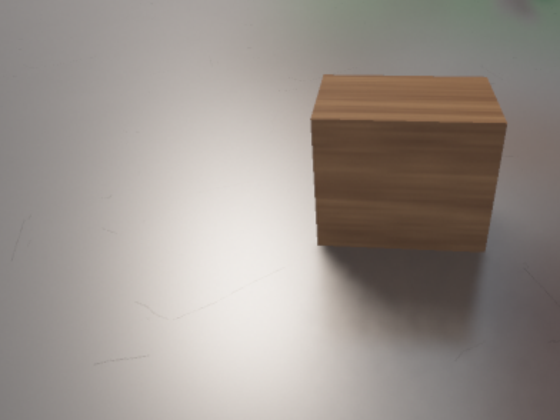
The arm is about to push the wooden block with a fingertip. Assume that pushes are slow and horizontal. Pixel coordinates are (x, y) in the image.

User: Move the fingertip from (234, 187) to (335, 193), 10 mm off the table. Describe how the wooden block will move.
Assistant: It slides along with almost no turn.
